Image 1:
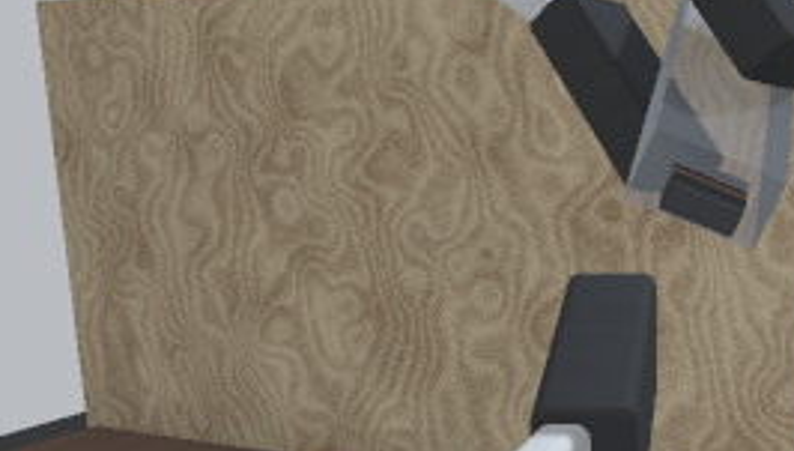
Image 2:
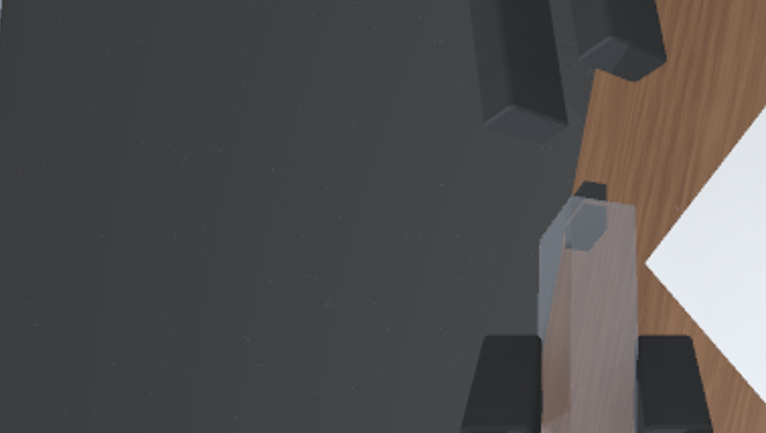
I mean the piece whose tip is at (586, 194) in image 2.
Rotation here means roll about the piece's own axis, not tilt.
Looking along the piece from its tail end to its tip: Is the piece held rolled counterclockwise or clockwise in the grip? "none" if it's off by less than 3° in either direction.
Clockwise
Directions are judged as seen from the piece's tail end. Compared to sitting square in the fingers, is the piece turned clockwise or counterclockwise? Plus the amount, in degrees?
Clockwise, 19°
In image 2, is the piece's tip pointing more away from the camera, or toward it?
Away
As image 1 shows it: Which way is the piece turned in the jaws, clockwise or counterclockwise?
Counterclockwise
